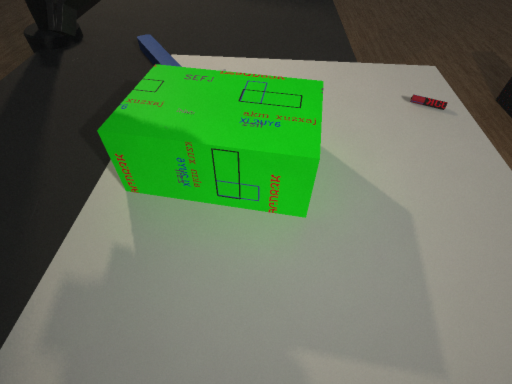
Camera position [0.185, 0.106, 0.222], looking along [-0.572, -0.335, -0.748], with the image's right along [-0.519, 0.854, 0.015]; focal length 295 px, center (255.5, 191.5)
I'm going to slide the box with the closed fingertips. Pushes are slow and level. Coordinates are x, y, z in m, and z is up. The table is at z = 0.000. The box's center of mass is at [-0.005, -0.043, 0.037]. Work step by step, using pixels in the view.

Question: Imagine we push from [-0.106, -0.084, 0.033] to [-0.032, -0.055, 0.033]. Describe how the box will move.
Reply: Center of mass: [225, 135]
Path: [245, 85] to [230, 122]
Looking along the push, its line passes 0.002 m right of the center of mass.
That leaves almost no lever to turn it.
Answer: It slides along with almost no turn.
